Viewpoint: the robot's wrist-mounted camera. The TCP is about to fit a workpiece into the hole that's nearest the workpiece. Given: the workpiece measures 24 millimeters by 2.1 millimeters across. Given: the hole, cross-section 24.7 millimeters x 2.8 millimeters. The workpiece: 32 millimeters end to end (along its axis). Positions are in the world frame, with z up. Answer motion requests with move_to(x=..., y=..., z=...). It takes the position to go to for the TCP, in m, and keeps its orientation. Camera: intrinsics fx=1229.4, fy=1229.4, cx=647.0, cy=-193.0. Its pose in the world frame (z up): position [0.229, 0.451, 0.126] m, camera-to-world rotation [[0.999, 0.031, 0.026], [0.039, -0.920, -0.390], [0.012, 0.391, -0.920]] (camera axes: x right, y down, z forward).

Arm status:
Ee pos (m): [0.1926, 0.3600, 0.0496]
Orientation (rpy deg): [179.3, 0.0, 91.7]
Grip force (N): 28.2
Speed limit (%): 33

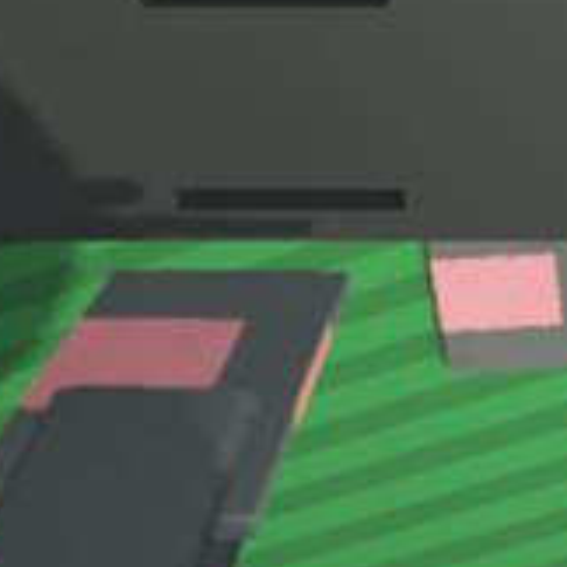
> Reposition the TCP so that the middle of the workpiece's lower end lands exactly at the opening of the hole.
move_to(x=0.1965, y=0.3628, z=0.0410)
